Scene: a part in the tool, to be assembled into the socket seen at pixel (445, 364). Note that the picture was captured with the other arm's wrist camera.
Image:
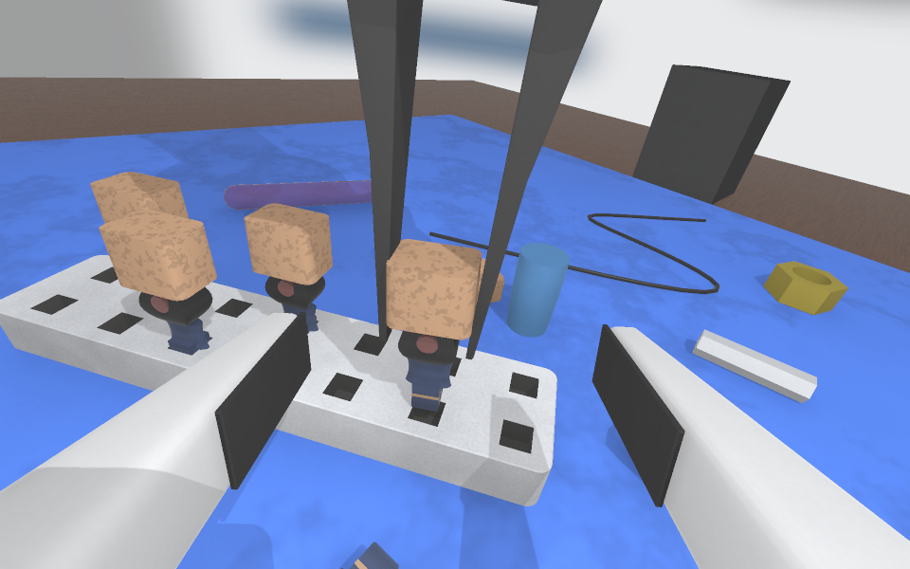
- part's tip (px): (427, 399)
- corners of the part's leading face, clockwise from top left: (417, 387), (441, 392), (437, 411), (412, 406)
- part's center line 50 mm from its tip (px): (435, 269)
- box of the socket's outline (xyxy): [428, 351, 461, 376]
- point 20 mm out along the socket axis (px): (451, 321)
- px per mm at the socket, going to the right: 2.7
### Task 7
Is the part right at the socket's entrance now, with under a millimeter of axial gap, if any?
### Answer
yes
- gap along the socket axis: 0.3 mm
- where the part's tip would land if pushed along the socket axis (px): (427, 399)
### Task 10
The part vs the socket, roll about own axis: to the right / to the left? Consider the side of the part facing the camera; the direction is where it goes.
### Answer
right
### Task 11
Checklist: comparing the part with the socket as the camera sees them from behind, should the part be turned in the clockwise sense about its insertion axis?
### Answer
Yes
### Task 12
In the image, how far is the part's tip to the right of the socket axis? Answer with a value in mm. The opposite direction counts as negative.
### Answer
-4.8
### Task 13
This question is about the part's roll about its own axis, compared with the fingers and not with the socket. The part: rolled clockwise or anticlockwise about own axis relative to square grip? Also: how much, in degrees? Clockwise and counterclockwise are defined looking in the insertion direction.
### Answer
anticlockwise, 1°
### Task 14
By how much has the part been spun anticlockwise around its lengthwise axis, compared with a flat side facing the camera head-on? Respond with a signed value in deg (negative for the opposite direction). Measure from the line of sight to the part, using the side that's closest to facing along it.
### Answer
-9
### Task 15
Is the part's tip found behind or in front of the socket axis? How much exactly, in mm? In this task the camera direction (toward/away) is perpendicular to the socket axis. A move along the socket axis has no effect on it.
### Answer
in front, 17.6 mm
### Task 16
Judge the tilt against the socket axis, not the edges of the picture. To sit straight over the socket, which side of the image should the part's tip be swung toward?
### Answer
Left
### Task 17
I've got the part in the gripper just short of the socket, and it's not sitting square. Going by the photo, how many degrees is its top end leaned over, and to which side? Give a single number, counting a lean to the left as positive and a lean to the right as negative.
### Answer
2°
